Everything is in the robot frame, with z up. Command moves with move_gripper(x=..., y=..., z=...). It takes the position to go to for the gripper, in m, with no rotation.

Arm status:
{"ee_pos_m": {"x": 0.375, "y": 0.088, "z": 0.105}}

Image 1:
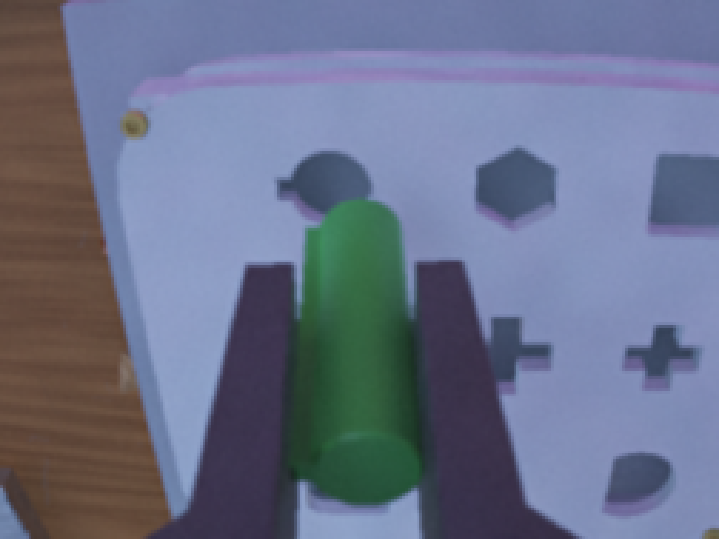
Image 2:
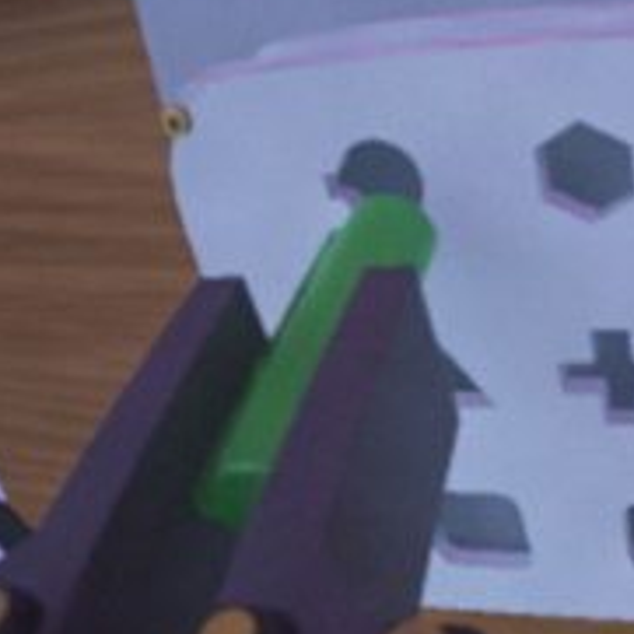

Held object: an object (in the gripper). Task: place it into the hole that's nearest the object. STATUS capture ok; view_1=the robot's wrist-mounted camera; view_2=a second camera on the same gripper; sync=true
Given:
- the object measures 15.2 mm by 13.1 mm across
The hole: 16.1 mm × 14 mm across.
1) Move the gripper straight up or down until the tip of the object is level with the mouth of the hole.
move_gripper(x=0.375, y=0.088, z=0.095)
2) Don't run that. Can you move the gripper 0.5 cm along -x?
move_gripper(x=0.370, y=0.088, z=0.105)
